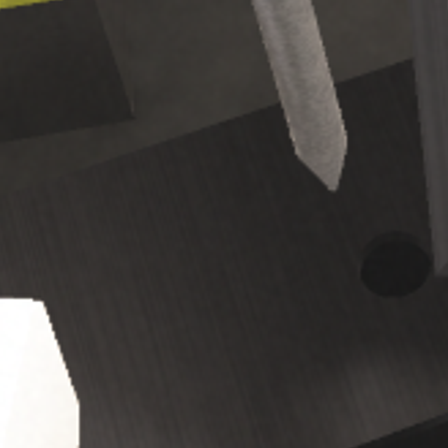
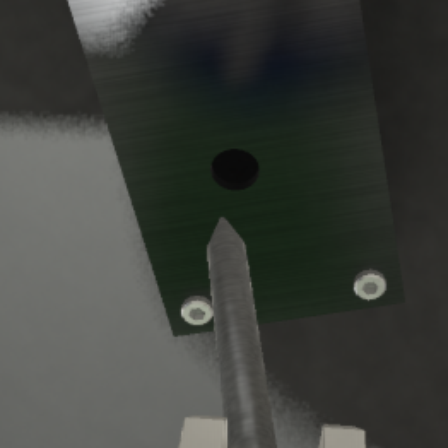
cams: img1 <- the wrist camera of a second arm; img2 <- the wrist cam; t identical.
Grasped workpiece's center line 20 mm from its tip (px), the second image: (233, 306)
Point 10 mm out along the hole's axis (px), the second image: (232, 205)
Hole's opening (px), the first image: (394, 264)
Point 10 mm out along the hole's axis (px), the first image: (387, 220)
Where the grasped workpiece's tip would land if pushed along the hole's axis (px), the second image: (228, 144)
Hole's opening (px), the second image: (235, 170)
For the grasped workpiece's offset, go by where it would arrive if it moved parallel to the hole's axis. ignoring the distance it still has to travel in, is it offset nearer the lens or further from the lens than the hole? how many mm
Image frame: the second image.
nearer the lens, 4 mm
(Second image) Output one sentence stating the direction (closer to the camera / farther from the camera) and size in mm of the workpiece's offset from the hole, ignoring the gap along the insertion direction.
The workpiece is 4 mm closer to the camera.
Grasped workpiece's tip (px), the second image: (222, 219)
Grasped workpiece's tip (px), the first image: (333, 187)
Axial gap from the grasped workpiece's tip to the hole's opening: 20 mm
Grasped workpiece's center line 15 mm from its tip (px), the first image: (308, 97)
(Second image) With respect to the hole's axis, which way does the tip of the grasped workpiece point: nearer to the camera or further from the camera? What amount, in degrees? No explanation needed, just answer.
3 degrees further
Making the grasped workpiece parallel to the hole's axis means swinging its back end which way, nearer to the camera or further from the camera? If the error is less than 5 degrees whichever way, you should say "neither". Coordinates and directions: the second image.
neither
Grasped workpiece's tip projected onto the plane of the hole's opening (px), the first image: (352, 279)
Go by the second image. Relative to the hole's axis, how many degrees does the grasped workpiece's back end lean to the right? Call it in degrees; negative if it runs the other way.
6
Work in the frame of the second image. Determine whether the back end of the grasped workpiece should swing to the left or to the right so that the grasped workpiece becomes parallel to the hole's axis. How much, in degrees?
6 degrees left
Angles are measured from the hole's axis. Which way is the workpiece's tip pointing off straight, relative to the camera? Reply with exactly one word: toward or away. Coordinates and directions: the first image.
toward
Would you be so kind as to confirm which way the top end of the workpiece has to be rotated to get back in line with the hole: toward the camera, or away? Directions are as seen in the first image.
Toward
